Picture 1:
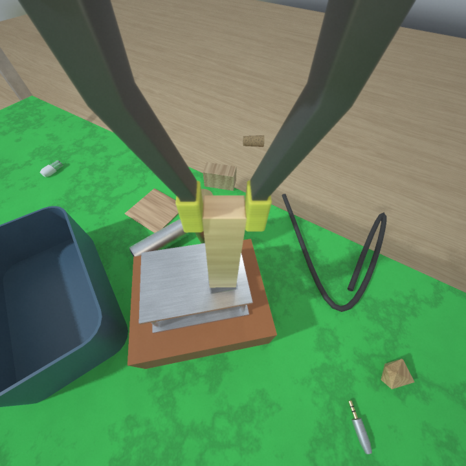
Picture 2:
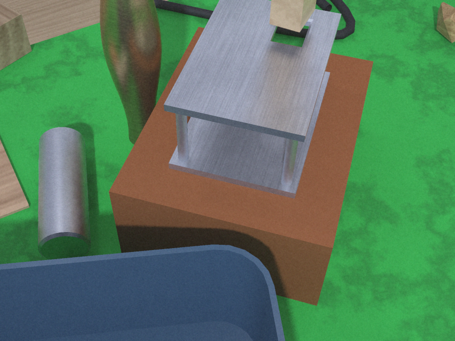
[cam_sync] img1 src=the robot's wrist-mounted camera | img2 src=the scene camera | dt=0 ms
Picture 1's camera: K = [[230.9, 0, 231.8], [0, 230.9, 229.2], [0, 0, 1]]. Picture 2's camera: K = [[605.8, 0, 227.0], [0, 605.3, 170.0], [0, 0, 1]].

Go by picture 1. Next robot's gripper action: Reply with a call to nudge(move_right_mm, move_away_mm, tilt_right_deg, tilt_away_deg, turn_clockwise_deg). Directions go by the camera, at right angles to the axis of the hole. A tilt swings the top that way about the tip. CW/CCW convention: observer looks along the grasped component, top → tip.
nudge(-0.1, 0.0, -2, -1, -9)
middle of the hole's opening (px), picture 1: [222, 281]
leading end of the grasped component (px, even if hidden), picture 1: [222, 278]
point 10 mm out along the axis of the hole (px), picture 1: [222, 277]
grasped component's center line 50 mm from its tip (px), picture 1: [223, 247]
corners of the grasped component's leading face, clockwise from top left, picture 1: [210, 271], [234, 270], [235, 286], [210, 287]
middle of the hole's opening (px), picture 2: [290, 29]
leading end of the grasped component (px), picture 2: [292, 17]
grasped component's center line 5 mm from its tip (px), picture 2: [293, 8]
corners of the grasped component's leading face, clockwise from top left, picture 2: [286, 3], [313, 10], [298, 32], [270, 24]
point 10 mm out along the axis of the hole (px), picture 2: [293, 12]
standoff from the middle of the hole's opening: 7 mm
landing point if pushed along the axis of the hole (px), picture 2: [290, 29]
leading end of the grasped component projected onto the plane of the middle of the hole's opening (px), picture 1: [222, 281]
